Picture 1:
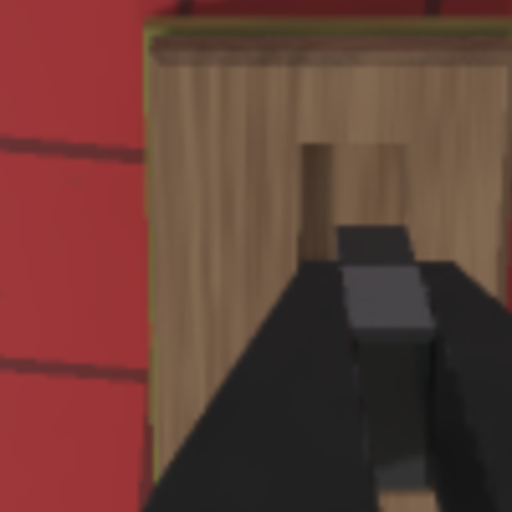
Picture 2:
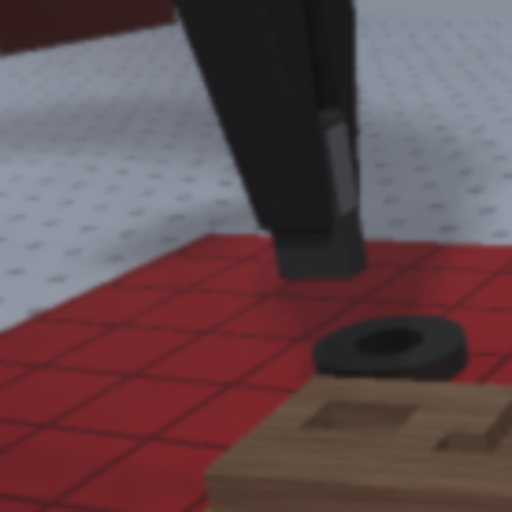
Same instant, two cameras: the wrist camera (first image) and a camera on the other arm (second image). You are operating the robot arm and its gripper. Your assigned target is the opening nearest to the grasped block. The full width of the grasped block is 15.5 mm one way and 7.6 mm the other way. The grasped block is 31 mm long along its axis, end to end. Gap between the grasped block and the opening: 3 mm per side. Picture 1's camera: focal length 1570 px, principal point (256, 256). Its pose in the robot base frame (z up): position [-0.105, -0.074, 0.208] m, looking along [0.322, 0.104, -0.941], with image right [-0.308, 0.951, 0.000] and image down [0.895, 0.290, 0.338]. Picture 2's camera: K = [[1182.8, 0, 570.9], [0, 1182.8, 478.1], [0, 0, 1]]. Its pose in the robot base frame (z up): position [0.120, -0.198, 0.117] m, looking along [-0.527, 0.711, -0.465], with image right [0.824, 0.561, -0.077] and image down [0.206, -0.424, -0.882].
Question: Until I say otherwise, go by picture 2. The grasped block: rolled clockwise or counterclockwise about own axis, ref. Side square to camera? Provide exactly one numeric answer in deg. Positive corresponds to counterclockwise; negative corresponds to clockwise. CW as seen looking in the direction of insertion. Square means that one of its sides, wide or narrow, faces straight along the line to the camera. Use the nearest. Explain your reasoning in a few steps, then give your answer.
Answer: Across its tip, its midline runs from (291, 273) to (357, 275)
Square to the camera, that would run from (287, 279) to (361, 269)
So it's rolled about 30° clockwise
=> -30
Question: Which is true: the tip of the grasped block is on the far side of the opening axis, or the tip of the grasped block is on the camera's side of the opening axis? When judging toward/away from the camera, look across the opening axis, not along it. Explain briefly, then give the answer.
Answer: Picture 2: tip at (324, 274), opening at (360, 416)
Picture 1: tip at (368, 292), opening at (351, 223)
Let g be the gap along the axis, d the offset away from picture 2's camera, and s the offset to the right in picture 2
s ≈ -2.1 mm
In picture 2 it looks 28.4 mm out along the axis: 0.92 g + 0.4 d = 28.4
In picture 1 it looks 0.5 mm across the axis (right is positive): 0.95 d + 0.32 s = 0.5
Solving: g = 30.3 mm, d = 1.2 mm
=> Far side
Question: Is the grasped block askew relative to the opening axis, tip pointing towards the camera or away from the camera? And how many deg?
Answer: 0°
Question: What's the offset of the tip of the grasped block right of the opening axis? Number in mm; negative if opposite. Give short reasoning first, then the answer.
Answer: Tip at (324, 274), opening at (360, 416)
Gap along the axis ≈ 30.5 mm
Pushed straight in, it lands at (350, 415)
Its miss has a component of 10.2 px left
Scale that way ≈ 4.89 px/mm
Offset = 10.2 / 4.89 = 2.1 mm
=> -2.1
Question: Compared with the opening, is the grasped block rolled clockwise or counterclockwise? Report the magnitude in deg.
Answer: 0°
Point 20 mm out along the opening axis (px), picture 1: (361, 279)
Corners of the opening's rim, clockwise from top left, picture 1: (299, 142), (408, 142), (402, 302), (297, 302)
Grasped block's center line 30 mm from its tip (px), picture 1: (391, 411)
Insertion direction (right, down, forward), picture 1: [0.00, -0.34, 0.94]
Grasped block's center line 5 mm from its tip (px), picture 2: (320, 249)
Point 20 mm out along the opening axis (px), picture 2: (344, 325)
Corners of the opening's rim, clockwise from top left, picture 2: (298, 427), (328, 400), (421, 405), (394, 433)
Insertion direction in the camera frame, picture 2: [0.08, 0.88, 0.47]
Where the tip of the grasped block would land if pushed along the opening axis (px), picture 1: (352, 205)
